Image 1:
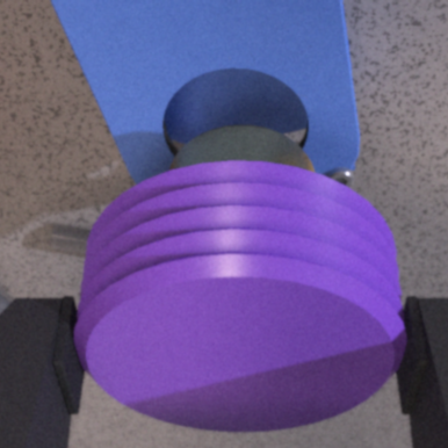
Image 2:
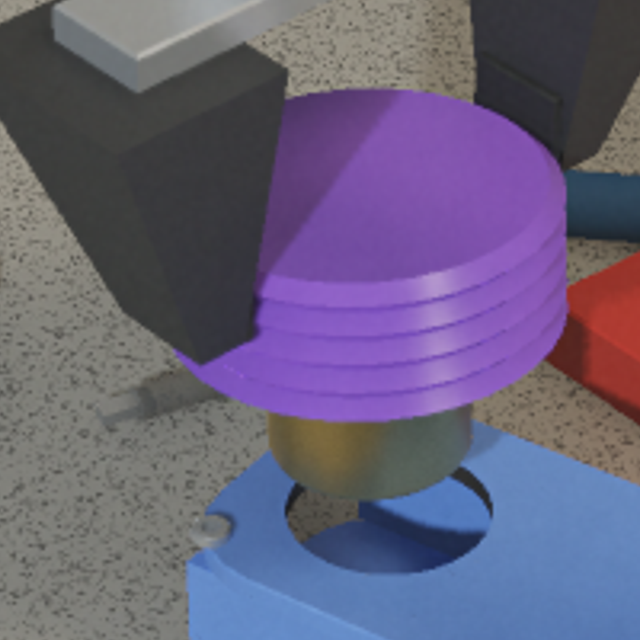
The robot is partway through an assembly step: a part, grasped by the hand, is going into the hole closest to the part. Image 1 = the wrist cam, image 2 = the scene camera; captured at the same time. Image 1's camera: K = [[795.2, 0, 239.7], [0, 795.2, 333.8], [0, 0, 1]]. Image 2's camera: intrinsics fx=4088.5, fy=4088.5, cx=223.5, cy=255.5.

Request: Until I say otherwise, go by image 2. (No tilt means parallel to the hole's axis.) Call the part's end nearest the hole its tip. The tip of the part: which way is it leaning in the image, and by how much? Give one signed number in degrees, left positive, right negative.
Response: -2°

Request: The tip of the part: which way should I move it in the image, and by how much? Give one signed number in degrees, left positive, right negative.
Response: 2°

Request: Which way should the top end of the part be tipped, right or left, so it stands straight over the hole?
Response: It should be tipped right.

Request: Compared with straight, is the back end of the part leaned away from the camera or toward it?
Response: Away from the camera

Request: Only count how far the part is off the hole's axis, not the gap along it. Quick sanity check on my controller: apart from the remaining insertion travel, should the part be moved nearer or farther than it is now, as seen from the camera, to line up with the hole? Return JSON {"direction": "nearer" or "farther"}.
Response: {"direction": "nearer"}

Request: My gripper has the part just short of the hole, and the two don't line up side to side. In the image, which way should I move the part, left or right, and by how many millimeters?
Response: Right, 3 mm

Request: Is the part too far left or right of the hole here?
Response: left

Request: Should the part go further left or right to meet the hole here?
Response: right
